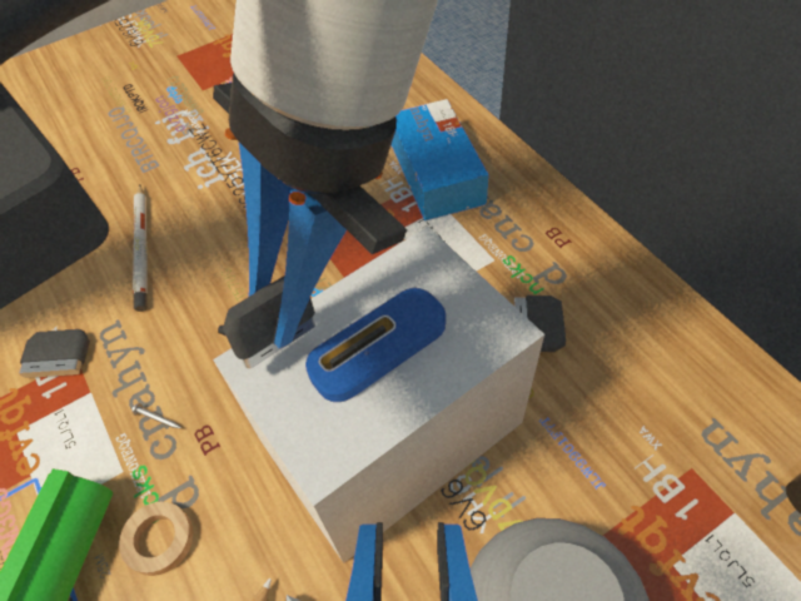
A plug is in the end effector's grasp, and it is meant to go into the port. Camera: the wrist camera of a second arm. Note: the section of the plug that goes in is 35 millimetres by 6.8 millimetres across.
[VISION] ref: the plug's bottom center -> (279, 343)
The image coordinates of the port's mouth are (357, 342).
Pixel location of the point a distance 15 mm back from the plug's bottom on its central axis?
(270, 319)
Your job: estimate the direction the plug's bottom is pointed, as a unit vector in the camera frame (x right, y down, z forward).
[0.12, 0.71, 0.70]
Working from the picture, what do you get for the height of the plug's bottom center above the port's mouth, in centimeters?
0.19
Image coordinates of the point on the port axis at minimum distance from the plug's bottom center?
(357, 340)
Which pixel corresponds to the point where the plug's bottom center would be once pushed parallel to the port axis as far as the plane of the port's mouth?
(280, 345)
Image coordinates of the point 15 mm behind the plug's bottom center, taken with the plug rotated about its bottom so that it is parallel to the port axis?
(272, 324)
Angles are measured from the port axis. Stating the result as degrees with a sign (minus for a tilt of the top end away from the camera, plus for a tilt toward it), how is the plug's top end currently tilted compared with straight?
-12°
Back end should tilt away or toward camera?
toward
